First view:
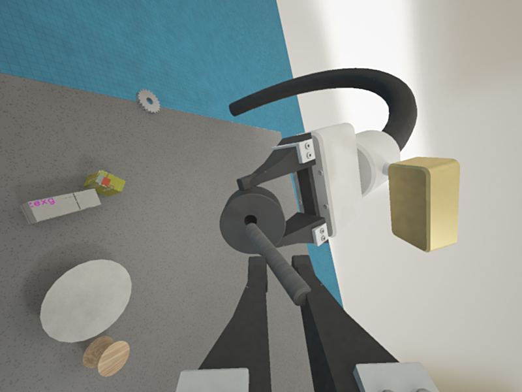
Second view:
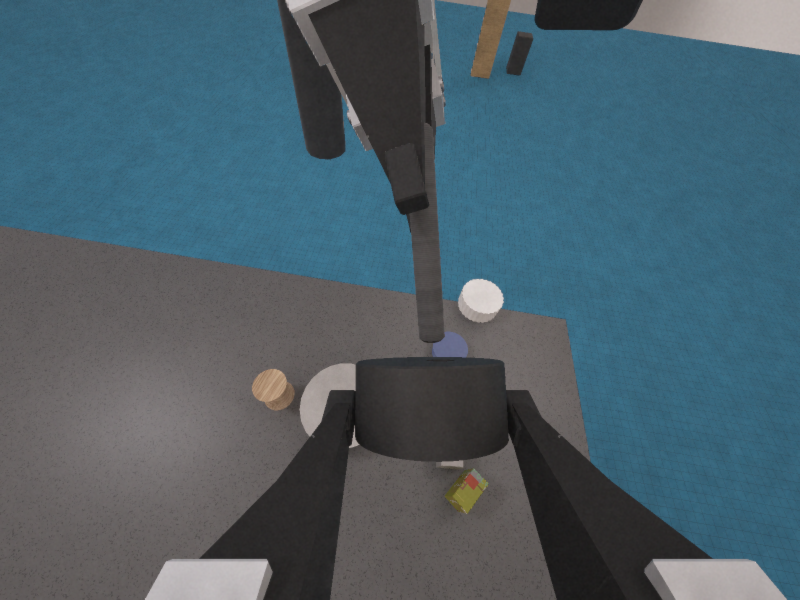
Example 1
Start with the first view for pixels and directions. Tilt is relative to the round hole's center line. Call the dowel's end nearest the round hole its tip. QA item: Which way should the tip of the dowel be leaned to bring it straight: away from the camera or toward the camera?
The tip should be leaned 2° toward the camera.
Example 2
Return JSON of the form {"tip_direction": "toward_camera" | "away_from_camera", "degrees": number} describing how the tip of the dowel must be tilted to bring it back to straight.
{"tip_direction": "toward_camera", "degrees": 2}
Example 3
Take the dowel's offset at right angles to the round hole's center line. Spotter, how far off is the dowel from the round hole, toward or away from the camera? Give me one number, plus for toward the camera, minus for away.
-2.7 mm
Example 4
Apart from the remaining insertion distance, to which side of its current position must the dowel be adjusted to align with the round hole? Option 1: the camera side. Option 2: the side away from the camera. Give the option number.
1
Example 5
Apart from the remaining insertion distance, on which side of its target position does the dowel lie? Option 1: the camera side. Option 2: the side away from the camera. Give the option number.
2
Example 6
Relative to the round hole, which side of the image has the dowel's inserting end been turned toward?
Left
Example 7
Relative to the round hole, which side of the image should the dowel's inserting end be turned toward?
Right
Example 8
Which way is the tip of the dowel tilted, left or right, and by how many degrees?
Left, 20 degrees
